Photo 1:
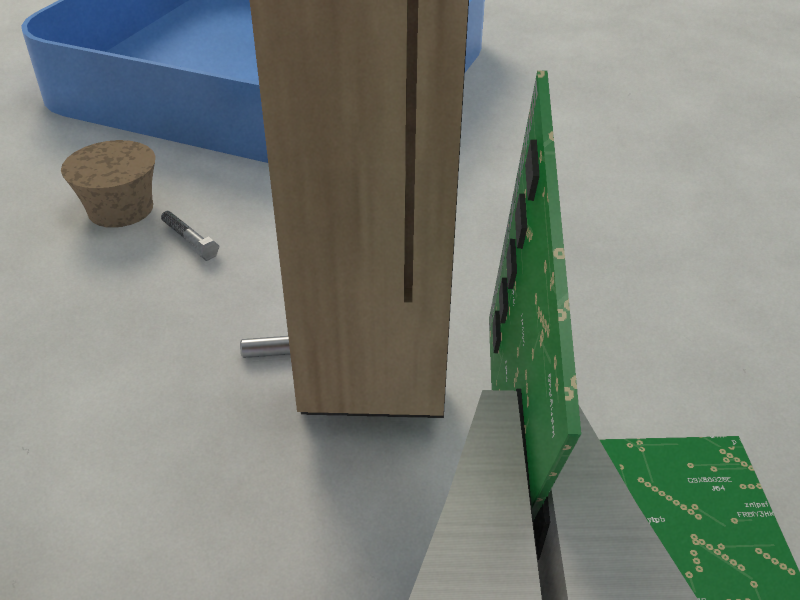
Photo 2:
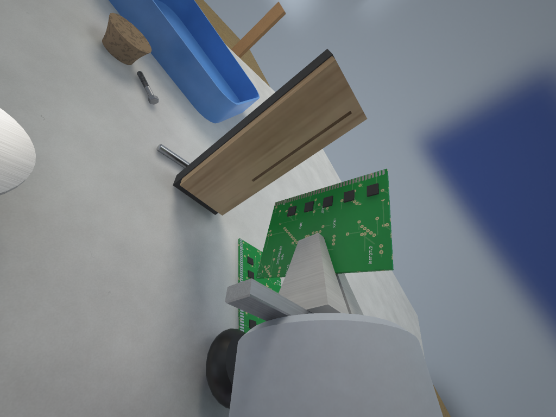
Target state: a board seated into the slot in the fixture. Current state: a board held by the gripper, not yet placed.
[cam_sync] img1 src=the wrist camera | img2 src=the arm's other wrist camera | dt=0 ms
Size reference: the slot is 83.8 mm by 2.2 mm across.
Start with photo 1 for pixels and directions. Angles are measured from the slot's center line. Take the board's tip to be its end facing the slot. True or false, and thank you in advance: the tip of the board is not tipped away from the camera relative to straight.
True
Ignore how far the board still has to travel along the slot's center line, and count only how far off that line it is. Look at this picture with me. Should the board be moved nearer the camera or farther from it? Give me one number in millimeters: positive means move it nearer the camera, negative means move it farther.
-1.0 mm
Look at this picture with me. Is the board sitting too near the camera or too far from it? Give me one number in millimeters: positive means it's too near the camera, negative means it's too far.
+1.0 mm
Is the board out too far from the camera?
No
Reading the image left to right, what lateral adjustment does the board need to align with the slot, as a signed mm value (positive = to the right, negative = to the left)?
-21.0 mm
